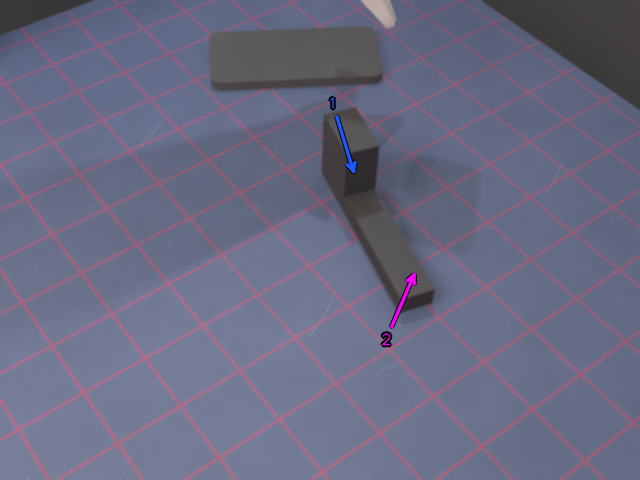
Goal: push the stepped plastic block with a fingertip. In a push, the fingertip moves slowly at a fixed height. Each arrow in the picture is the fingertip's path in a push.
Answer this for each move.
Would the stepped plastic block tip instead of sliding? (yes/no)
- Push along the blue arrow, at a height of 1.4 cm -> no
